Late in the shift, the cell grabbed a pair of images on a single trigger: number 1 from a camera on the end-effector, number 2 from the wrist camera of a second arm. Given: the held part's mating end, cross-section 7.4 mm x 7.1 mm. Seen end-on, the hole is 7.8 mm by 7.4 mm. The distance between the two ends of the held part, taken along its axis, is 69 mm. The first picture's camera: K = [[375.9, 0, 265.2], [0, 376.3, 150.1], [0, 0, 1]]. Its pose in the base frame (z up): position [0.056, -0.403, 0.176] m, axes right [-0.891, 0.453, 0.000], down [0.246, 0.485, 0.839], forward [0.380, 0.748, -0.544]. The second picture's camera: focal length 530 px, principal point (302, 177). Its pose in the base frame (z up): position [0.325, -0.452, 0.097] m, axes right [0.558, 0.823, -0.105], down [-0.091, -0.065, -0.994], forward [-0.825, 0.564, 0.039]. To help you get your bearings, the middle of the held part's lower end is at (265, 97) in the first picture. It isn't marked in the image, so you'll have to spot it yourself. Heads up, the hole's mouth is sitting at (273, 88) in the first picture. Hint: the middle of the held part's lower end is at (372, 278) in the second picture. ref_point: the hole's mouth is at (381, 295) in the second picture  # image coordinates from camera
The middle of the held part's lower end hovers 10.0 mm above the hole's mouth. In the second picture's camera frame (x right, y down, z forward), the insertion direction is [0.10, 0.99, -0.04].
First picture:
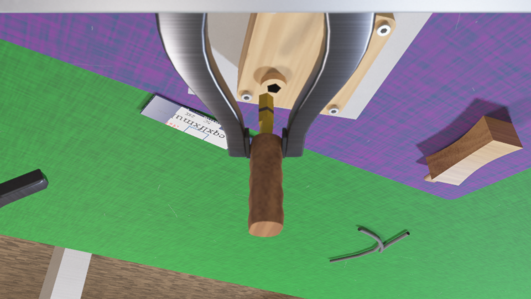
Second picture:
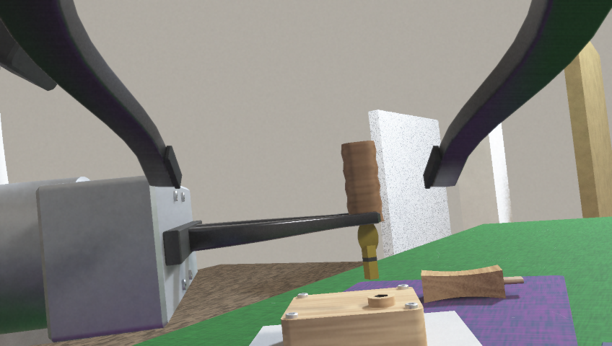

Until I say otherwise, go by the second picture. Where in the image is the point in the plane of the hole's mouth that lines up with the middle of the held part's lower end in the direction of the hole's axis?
(374, 298)
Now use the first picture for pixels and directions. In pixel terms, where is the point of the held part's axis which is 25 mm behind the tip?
(265, 138)
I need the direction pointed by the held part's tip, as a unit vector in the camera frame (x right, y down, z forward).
[0.00, -0.84, 0.54]
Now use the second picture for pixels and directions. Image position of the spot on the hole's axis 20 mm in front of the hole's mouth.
(376, 256)
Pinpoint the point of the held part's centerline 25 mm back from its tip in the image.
(367, 228)
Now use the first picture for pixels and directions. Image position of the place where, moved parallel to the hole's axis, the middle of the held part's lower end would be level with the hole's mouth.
(265, 82)
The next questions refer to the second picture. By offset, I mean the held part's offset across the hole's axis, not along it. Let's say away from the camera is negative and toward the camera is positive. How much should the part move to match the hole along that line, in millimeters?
-5.2 mm
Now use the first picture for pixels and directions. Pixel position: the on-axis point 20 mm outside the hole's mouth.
(274, 119)
